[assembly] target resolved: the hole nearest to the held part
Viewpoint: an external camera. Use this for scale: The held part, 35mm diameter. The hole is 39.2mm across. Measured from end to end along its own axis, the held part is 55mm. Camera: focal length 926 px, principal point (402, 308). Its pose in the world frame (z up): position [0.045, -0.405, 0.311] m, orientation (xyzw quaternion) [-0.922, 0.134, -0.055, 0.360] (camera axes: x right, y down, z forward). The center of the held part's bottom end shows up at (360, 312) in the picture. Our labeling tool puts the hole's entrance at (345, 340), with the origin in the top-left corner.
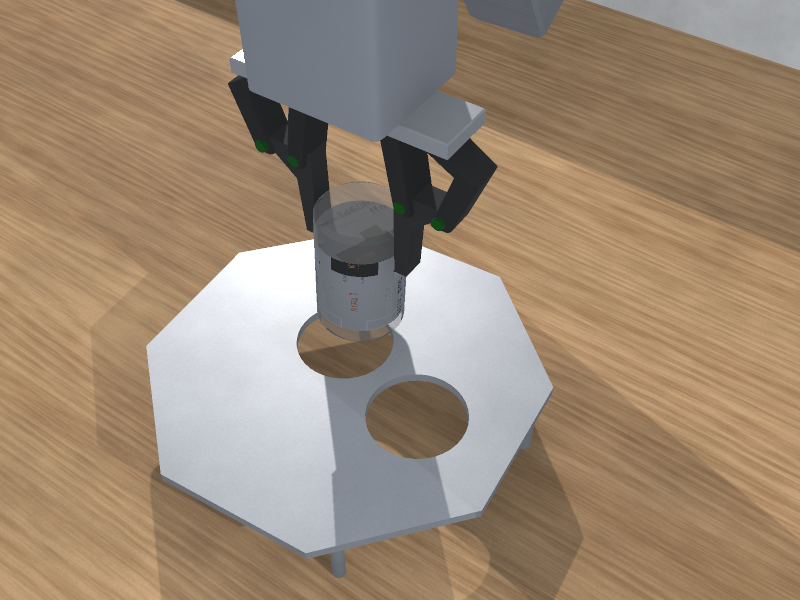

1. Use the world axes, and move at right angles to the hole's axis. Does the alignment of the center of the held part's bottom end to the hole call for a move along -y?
Yes
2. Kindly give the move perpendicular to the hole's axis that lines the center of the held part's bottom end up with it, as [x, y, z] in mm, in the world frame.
[-8.4, -6.4, 0.0]
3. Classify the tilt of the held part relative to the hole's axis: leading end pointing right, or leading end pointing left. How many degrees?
2° left
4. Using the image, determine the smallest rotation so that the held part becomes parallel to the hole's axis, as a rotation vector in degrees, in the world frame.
[0, -2, 0]
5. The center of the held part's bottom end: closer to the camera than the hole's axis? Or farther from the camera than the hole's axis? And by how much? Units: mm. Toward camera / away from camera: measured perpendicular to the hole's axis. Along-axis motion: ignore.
8.0 mm farther
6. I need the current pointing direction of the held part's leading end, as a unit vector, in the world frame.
[-0.03, 0.00, -1.00]
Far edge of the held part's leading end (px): (359, 284)
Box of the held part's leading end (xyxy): [322, 284, 399, 340]
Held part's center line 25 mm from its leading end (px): (361, 267)
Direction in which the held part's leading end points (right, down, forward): [-0.04, 0.68, 0.73]
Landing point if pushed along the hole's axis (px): (361, 324)
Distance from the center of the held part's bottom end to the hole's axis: 10.6 mm
